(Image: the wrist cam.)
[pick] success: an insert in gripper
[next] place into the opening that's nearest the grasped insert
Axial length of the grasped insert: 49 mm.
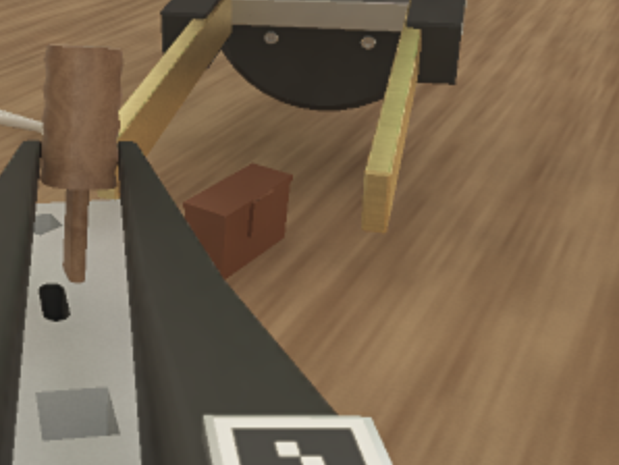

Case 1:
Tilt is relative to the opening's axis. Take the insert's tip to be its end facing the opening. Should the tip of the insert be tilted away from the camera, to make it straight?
Yes

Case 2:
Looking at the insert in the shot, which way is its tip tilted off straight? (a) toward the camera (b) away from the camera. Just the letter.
a

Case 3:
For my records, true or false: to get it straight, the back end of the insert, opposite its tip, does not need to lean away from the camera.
True

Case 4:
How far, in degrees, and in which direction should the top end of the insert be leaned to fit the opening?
2° to the left

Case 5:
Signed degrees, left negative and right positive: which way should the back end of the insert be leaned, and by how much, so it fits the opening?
-2°

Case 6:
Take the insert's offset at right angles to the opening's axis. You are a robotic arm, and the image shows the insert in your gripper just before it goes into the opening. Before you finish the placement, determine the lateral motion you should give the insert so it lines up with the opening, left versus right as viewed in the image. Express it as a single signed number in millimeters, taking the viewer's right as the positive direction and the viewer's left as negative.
-4.3 mm
